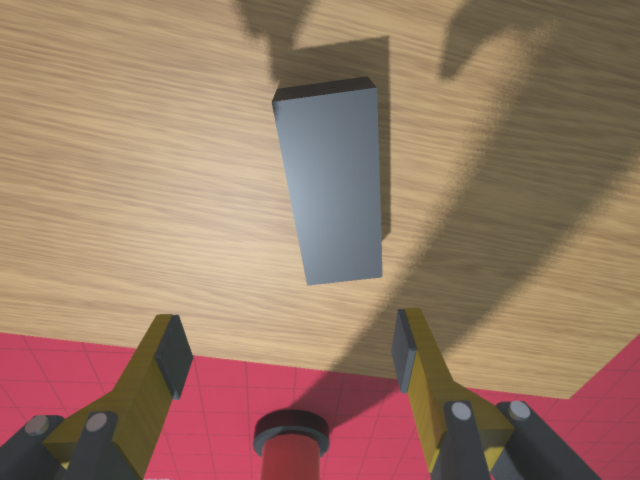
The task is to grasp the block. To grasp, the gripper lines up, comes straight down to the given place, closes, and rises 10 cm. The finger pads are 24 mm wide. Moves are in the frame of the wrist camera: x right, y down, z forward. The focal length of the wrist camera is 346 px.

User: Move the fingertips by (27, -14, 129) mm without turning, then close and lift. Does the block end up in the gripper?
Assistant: Yes

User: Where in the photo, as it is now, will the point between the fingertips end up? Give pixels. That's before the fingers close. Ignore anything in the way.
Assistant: (342, 267)
